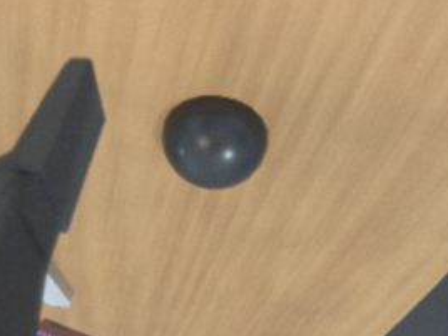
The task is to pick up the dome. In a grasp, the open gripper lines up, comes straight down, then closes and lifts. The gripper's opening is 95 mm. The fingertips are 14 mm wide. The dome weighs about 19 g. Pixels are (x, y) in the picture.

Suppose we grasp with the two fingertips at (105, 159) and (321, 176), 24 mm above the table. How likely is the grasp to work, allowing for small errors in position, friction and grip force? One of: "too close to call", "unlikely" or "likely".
unlikely
